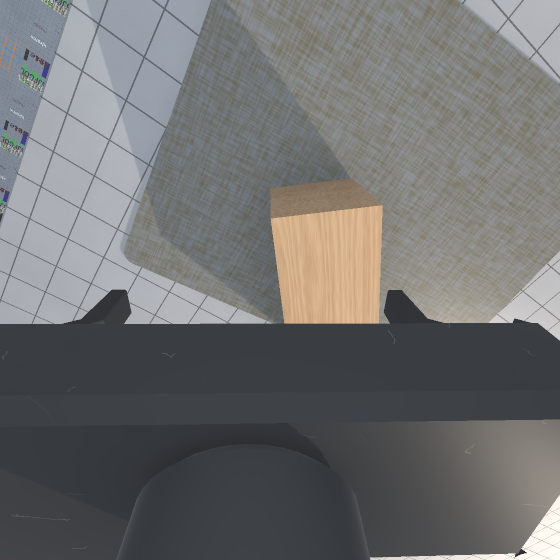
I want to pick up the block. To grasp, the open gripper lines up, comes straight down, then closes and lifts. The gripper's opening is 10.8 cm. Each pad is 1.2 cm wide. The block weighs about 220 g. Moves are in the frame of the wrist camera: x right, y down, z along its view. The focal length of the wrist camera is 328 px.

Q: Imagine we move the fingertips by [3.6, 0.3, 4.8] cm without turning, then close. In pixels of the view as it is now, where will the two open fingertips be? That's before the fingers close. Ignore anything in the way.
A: [232, 301] and [421, 301]

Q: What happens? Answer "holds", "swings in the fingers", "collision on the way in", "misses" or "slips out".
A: holds
